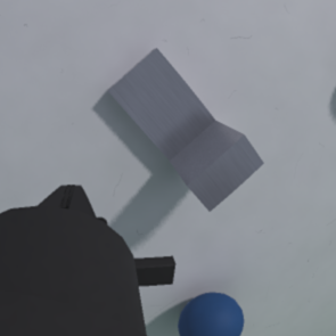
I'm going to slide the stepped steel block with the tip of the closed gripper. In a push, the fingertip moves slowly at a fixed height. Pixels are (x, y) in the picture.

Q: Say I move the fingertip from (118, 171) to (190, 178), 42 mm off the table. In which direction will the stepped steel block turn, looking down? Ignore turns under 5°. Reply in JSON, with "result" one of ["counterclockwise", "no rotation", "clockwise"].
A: {"result": "counterclockwise"}
